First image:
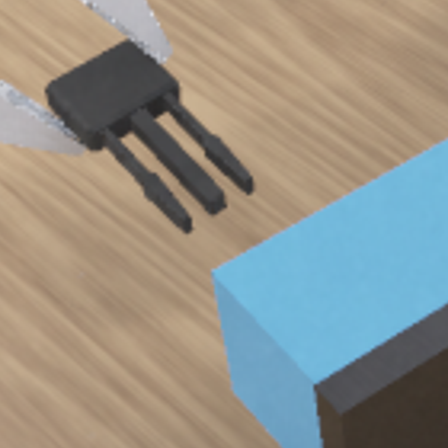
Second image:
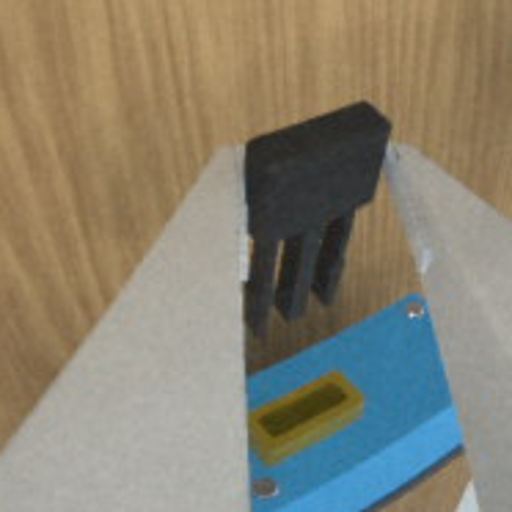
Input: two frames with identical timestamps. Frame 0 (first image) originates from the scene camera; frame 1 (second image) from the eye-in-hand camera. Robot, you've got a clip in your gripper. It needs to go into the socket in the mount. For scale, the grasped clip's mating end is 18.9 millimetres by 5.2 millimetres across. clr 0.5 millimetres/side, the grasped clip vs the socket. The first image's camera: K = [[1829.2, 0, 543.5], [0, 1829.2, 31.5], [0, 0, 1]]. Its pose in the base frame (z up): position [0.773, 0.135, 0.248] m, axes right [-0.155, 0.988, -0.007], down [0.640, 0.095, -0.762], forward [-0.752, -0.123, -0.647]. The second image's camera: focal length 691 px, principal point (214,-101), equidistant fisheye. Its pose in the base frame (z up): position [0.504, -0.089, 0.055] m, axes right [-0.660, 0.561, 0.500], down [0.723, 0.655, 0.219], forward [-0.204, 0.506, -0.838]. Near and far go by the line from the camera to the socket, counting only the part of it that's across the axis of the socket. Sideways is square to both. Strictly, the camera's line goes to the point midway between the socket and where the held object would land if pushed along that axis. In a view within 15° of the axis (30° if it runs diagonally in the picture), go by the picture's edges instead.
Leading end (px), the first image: (219,205)
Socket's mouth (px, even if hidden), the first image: (296,251)
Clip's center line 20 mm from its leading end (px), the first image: (163,146)
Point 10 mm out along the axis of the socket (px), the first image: (267,222)
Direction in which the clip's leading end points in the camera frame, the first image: [0.67, 0.57, -0.48]
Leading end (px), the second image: (288,312)
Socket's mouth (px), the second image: (304,409)
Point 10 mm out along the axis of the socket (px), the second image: (308,383)
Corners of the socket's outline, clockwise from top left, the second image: (255,419), (333,380), (350,397), (272,439)
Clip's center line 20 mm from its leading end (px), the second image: (300,248)
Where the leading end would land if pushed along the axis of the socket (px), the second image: (278,389)
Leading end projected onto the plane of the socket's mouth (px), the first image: (293,281)

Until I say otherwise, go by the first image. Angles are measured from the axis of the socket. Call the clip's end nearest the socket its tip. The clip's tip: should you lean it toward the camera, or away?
toward

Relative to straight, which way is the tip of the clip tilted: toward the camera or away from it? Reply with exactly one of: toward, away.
away

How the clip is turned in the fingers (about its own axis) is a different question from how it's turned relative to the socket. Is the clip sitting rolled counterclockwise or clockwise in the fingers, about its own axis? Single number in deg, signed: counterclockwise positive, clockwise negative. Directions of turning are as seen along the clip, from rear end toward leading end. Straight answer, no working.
28

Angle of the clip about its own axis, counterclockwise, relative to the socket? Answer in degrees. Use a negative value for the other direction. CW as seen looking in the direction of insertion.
-3

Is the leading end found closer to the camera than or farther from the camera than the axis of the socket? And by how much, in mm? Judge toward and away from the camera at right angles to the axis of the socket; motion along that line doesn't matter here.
6.3 mm farther

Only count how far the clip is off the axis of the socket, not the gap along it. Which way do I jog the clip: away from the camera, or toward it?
toward

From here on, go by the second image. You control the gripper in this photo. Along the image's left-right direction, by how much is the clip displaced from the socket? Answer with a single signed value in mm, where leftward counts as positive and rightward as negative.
+6.1 mm

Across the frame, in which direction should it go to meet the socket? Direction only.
right
